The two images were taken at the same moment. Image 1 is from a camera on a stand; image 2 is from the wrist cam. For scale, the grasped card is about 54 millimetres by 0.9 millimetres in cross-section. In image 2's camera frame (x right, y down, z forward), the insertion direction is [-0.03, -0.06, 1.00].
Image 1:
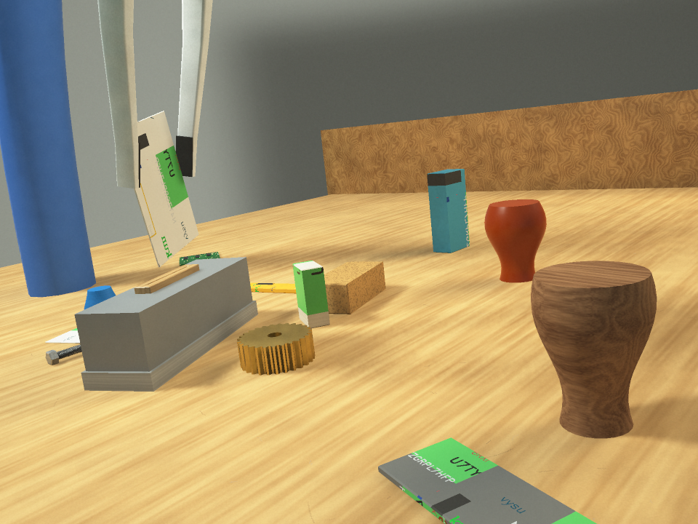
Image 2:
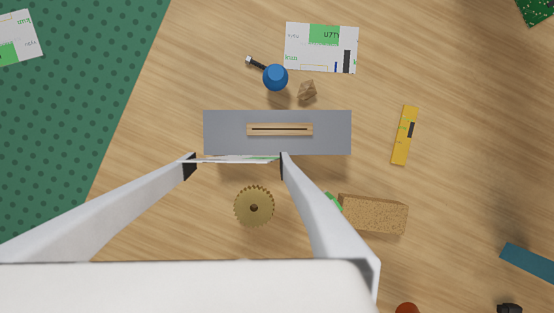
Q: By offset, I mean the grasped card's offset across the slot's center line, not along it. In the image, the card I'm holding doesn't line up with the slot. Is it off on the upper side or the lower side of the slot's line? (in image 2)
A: lower
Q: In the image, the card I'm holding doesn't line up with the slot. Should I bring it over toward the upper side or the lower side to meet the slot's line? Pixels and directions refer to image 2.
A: upper
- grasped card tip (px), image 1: (179, 250)
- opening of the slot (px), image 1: (168, 274)
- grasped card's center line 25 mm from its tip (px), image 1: (169, 214)
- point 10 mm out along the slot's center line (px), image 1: (165, 261)
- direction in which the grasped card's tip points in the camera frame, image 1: [0.17, 0.91, 0.38]
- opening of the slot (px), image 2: (279, 129)
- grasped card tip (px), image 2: (257, 155)
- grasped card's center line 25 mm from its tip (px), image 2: (250, 157)
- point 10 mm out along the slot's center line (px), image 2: (280, 128)
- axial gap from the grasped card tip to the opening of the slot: 20.9 mm
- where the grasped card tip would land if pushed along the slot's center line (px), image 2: (258, 154)
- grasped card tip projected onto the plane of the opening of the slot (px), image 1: (184, 281)
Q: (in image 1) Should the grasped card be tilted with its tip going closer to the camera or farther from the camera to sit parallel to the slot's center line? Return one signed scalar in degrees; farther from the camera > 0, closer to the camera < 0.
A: -9
